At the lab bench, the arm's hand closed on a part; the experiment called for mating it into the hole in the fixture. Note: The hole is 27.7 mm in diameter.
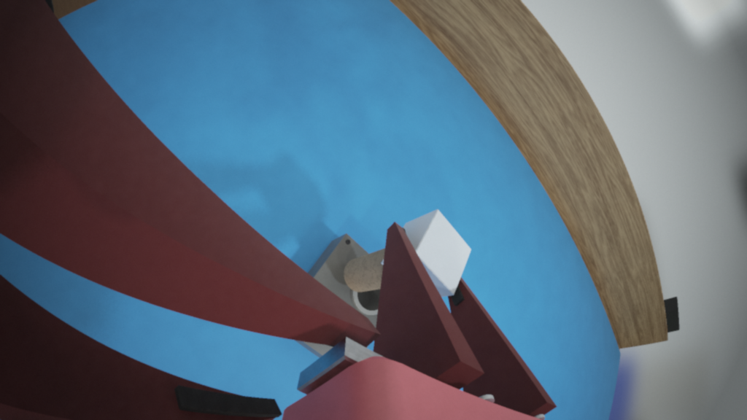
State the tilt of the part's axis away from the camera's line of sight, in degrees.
33.3

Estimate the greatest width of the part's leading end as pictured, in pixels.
30

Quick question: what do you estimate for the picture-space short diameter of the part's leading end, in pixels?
25

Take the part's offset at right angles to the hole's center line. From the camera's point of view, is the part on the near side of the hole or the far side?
The near side.

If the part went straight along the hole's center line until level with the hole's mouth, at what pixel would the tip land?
(353, 276)

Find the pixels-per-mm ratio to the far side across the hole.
1.0

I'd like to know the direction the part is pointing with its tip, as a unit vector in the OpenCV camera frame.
[-0.56, 0.33, 0.76]

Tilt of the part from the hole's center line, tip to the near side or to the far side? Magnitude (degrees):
3.2° to the near side

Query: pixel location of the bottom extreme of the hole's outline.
(374, 310)

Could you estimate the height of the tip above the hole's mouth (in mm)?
7

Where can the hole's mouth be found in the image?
(371, 294)
